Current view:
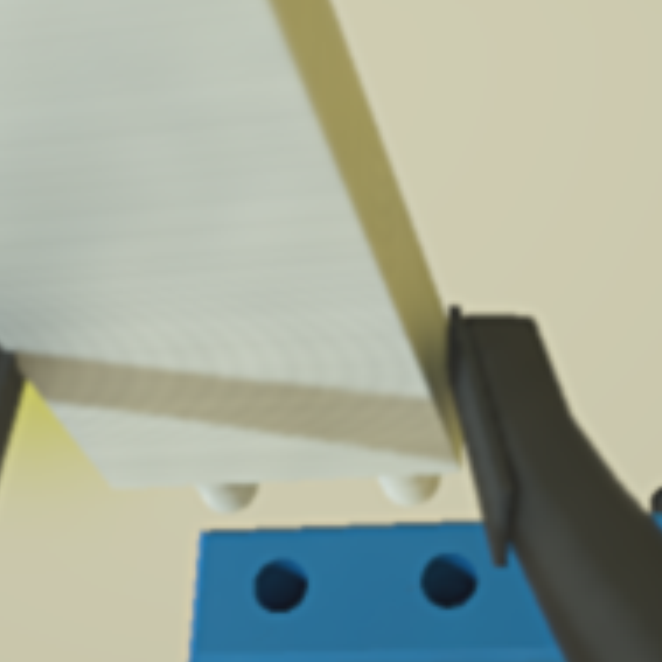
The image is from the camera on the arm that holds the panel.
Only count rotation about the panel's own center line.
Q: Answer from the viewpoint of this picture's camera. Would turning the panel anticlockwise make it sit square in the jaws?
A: yes
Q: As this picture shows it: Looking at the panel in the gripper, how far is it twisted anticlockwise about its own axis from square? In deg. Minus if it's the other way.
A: -4
